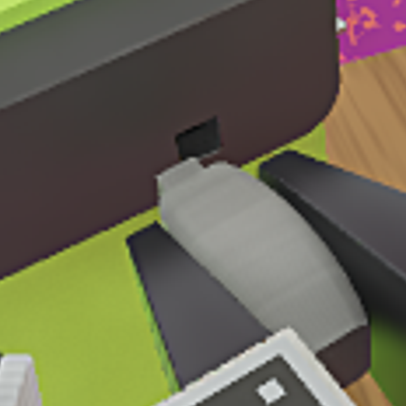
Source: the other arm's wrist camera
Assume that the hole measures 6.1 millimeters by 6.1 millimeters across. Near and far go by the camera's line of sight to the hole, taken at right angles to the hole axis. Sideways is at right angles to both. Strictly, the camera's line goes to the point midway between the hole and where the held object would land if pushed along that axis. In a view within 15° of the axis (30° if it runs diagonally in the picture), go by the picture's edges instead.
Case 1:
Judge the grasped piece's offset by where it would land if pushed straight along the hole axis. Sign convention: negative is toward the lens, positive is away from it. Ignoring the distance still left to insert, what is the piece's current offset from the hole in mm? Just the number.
-4.2

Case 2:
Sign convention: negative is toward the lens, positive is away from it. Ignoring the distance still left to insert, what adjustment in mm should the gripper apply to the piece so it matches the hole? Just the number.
4.2

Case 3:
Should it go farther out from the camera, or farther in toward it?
Farther out from the camera, 4.2 mm.

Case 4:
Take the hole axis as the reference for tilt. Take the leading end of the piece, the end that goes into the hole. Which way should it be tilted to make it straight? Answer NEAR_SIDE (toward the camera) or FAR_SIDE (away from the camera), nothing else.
FAR_SIDE

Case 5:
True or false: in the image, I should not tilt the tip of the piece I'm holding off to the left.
True

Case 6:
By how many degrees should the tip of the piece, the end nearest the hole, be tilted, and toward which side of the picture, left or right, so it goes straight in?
4° to the right

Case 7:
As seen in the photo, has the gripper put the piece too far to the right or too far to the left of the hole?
It has put it too far to the left.

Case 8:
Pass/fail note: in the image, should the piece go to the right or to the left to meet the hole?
To the right

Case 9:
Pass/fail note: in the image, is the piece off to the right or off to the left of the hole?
Off to the left
